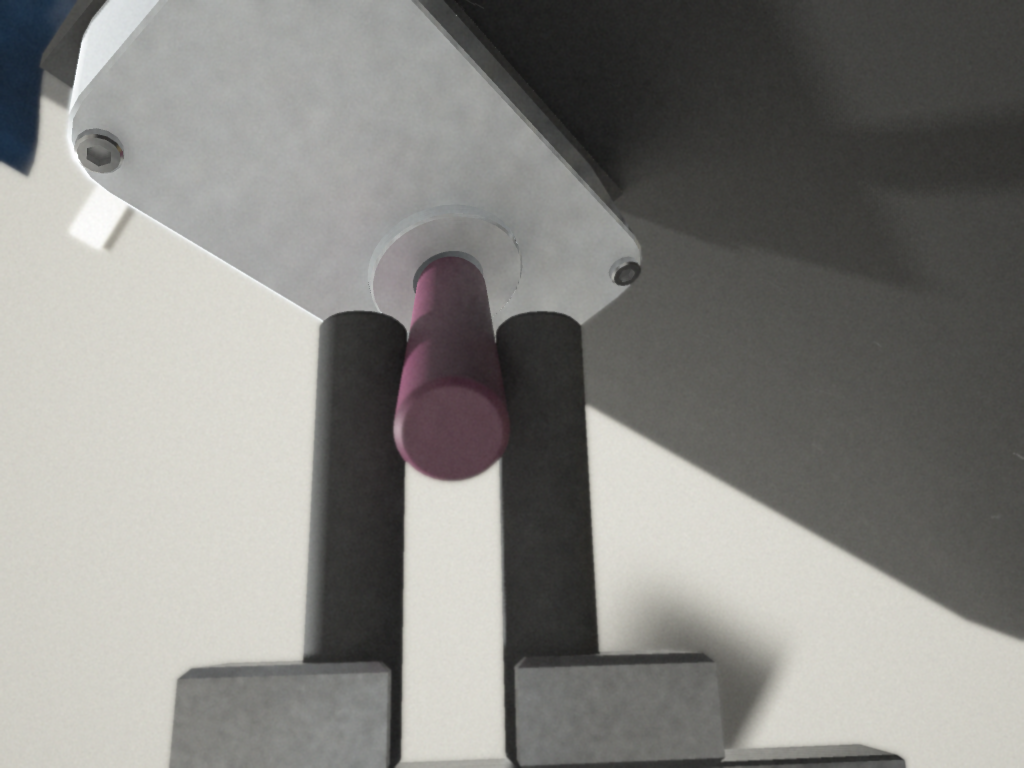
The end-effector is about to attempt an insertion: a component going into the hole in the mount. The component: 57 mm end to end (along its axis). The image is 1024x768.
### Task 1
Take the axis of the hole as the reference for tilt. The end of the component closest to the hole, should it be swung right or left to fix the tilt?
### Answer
It should be swung left.

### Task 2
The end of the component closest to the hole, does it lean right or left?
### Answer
It leans right.

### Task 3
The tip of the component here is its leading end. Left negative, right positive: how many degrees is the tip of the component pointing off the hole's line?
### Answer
5°

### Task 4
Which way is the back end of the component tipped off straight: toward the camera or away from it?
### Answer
The back end is tipped toward the camera.

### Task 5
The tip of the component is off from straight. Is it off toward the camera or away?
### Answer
away
